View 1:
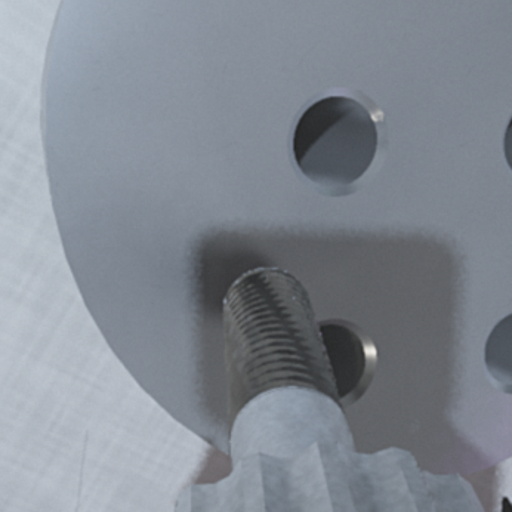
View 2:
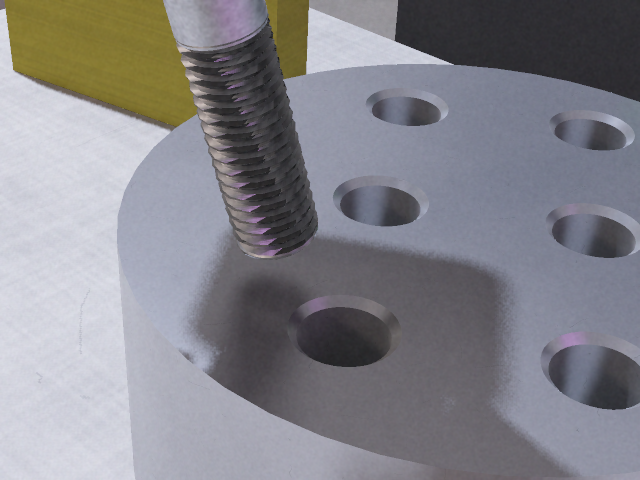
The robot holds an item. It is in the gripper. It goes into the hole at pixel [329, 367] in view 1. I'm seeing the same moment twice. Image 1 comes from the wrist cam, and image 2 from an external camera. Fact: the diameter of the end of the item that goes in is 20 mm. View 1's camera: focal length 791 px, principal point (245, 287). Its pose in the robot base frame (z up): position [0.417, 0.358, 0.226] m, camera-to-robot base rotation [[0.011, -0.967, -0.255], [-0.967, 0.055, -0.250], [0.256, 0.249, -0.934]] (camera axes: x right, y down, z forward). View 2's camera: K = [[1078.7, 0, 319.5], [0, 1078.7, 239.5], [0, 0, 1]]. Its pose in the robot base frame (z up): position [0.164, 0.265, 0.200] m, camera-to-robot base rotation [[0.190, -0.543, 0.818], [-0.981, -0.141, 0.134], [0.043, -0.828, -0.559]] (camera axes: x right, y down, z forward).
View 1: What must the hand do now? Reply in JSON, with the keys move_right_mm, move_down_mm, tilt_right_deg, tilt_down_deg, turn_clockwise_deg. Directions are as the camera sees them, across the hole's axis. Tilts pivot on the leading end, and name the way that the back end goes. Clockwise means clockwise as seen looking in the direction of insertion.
{"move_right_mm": 19.3, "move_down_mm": 19.7, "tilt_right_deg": 12, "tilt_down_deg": -7, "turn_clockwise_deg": 0}

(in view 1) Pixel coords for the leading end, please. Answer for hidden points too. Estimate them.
(266, 306)

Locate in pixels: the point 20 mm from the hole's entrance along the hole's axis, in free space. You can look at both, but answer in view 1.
(361, 397)

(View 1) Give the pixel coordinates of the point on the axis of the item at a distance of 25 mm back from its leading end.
(275, 356)

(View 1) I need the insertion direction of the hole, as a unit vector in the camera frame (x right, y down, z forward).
[-0.26, -0.25, 0.93]

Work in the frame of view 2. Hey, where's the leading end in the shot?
(278, 234)

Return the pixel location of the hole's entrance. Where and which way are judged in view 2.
(344, 329)

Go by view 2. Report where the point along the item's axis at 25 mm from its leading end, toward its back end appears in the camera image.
(253, 145)

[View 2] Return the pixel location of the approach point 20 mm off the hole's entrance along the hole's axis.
(349, 254)

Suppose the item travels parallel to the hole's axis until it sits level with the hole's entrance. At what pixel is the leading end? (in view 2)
(277, 266)

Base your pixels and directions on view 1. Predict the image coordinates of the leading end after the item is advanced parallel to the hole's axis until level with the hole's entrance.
(255, 296)
